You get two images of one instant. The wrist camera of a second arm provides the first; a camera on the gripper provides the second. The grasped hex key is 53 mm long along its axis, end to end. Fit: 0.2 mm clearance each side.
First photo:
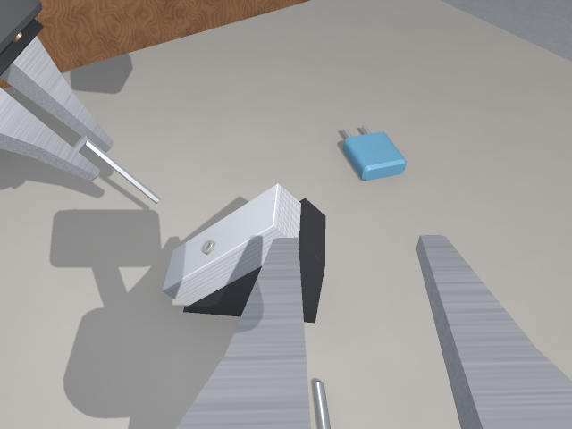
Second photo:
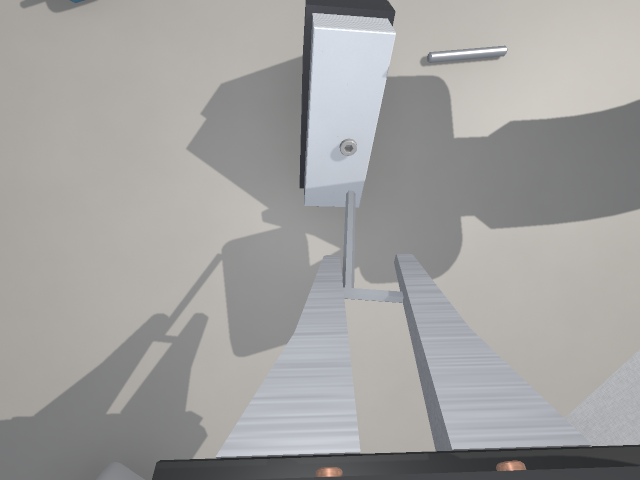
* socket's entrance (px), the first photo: (207, 246)
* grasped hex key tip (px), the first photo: (158, 201)
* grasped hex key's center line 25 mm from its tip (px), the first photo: (123, 172)
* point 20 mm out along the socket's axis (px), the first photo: (181, 228)
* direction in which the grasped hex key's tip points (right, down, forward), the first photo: [0.67, 0.62, 0.40]
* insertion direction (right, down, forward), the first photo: [0.67, 0.55, 0.50]
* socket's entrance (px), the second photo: (348, 148)
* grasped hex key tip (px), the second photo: (350, 193)
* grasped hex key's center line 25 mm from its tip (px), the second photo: (349, 236)
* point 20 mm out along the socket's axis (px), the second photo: (352, 171)
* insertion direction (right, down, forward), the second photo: [-0.04, -0.73, 0.68]
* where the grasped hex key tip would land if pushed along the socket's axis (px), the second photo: (343, 142)
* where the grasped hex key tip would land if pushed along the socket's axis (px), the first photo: (212, 239)
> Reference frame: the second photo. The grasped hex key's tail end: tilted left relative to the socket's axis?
yes
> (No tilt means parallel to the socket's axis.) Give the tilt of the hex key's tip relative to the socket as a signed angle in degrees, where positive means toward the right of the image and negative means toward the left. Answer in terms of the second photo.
+7°
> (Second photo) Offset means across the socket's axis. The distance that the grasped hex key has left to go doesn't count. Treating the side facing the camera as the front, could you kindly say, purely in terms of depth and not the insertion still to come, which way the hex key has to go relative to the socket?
Toward the back
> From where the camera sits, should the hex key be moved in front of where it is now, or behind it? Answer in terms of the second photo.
behind
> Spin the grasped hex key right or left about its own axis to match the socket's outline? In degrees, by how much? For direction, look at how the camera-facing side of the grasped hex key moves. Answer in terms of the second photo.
Can't tell exactly from this view: probably between 14° left and 20° right. I'd look again from closer, or from another side.
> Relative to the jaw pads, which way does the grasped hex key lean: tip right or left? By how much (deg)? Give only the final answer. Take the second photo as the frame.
6° right
